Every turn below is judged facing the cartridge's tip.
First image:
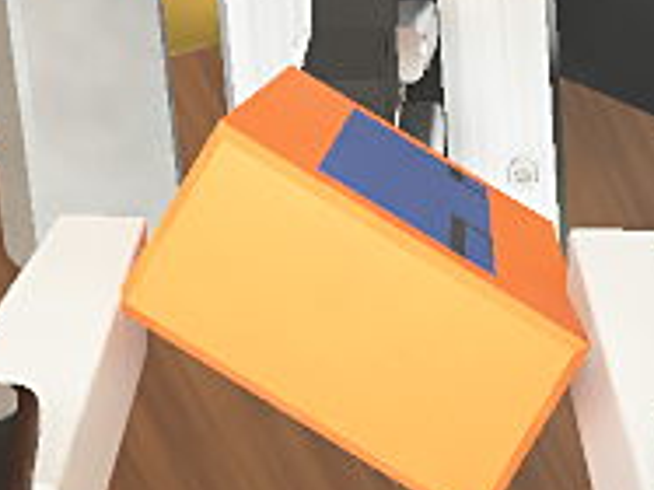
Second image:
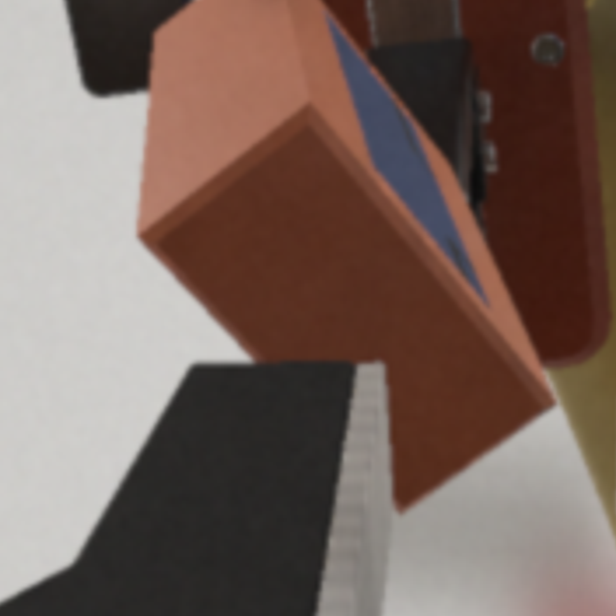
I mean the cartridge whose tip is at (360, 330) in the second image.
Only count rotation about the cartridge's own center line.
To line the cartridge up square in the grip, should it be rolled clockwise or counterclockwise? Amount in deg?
29 degrees clockwise
